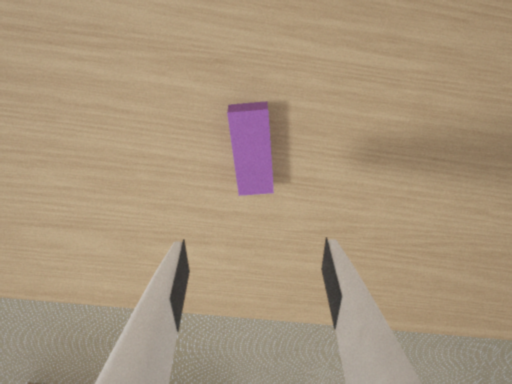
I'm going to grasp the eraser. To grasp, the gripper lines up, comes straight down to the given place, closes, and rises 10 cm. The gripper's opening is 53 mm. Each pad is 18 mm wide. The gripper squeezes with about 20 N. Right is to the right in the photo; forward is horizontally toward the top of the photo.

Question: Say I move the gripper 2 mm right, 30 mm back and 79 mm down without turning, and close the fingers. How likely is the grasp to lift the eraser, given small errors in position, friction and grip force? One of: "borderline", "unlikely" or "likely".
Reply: borderline

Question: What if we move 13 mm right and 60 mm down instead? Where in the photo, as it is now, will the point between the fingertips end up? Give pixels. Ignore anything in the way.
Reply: [279, 172]

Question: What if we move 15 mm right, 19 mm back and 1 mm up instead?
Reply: [290, 287]

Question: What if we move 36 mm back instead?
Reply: [255, 312]

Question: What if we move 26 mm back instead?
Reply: [255, 297]

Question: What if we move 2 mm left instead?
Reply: [250, 254]

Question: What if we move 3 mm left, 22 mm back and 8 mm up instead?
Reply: [248, 307]

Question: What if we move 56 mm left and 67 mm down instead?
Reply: [151, 166]

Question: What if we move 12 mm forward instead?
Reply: [255, 230]
